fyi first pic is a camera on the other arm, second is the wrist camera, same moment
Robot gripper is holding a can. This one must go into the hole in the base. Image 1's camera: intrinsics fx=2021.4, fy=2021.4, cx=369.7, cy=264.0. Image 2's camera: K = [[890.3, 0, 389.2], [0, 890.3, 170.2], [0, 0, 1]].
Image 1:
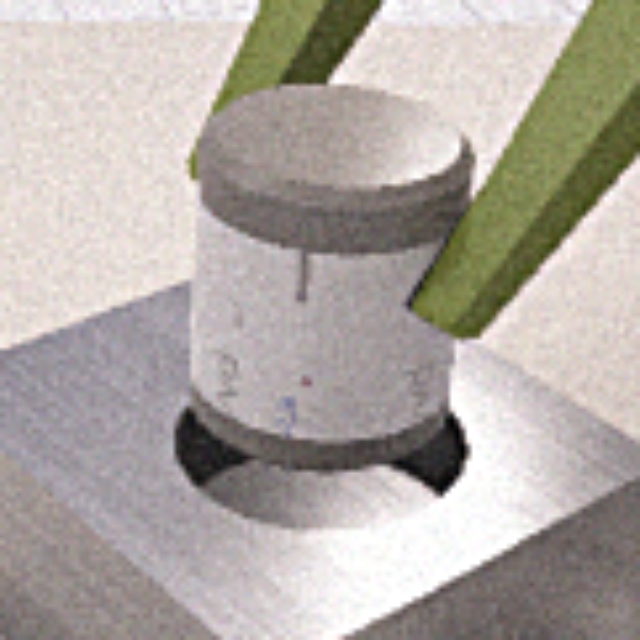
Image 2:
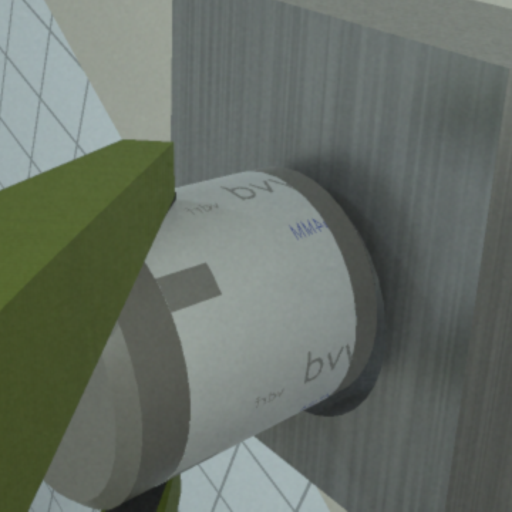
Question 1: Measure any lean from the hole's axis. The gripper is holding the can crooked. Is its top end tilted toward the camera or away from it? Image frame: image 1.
away
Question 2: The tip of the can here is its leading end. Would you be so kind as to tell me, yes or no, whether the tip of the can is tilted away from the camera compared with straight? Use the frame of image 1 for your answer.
No
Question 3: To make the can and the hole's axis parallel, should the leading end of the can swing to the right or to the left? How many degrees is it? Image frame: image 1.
1 degree right
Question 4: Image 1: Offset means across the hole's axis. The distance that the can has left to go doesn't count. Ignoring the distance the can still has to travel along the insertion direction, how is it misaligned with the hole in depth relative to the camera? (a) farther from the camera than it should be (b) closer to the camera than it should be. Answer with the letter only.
a
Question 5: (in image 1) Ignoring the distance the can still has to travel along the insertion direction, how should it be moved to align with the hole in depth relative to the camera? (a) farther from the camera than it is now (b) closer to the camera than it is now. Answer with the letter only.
b
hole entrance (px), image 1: [322, 440]
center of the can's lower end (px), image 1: [318, 407]
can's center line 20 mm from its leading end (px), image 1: [327, 281]
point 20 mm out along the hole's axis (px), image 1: [328, 316]
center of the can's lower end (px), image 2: [299, 278]
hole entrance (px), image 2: [294, 293]
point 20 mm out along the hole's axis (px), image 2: [187, 332]
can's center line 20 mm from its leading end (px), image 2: [192, 317]
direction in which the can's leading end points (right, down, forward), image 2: [0.66, -0.18, 0.72]
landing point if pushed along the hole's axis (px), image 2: [308, 275]
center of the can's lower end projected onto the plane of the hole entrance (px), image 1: [317, 418]
